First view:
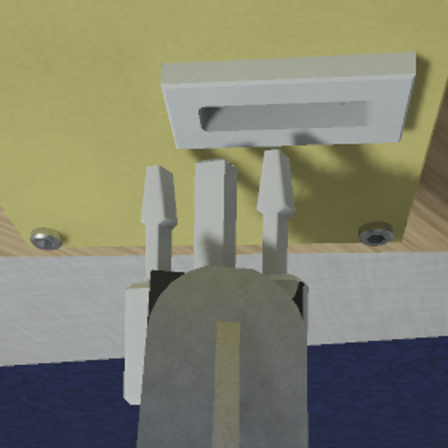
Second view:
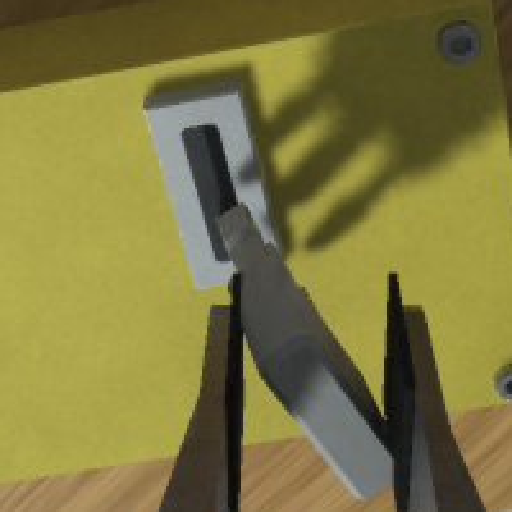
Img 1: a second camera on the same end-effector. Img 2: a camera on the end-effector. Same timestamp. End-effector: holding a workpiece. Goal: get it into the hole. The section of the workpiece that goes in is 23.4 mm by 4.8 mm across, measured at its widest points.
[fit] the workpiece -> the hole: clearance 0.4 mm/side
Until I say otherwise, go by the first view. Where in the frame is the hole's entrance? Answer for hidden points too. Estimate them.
(285, 116)
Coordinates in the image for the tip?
(216, 163)
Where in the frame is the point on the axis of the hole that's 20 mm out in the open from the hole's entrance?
(282, 247)
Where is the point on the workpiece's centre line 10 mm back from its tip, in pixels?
(215, 231)
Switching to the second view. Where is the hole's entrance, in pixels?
(216, 195)
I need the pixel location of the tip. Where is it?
(264, 258)
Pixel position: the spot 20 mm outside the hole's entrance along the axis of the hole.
(208, 280)
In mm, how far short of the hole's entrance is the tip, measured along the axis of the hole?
4 mm
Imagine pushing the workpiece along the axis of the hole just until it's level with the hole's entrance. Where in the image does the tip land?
(264, 244)
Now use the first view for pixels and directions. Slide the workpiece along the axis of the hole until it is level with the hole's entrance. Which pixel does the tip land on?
(217, 141)
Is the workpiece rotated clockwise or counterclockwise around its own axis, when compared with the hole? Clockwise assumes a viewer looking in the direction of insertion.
Counterclockwise
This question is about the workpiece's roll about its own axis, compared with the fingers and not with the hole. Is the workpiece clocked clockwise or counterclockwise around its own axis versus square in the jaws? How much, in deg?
Counterclockwise, 30°
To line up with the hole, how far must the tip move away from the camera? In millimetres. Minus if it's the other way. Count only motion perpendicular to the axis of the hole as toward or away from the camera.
-6
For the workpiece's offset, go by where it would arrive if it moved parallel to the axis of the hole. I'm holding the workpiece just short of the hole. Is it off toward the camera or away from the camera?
It's off away from the camera.
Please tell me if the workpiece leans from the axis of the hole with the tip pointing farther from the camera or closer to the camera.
Closer
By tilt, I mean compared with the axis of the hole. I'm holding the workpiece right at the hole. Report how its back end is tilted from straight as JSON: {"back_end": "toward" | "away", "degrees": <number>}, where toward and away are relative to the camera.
{"back_end": "away", "degrees": 15}
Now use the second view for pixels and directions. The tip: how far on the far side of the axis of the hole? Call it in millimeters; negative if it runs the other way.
8
